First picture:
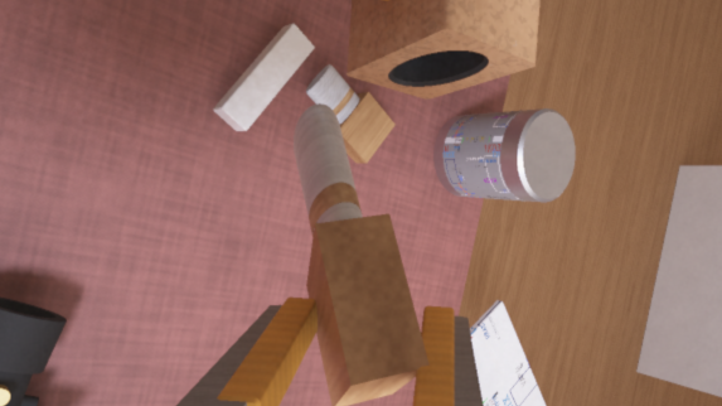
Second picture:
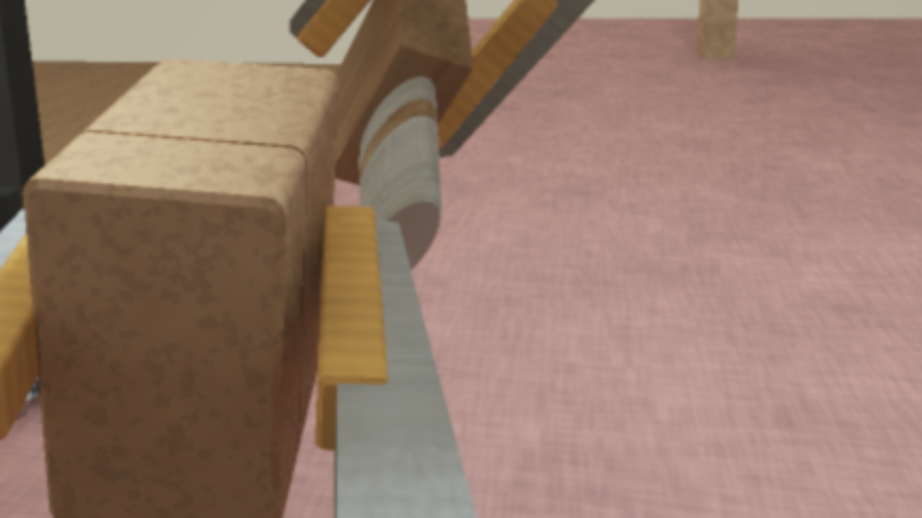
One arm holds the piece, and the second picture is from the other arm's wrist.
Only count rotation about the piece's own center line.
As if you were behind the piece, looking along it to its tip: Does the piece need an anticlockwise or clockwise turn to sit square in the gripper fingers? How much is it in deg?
Anticlockwise, 14°
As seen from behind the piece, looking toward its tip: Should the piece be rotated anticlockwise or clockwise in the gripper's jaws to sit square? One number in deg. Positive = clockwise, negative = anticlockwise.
-14
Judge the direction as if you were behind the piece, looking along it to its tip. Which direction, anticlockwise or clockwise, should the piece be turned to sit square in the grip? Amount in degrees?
Anticlockwise, 14°
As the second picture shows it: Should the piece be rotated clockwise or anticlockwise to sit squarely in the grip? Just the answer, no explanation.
Clockwise
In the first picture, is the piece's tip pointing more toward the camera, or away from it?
Away
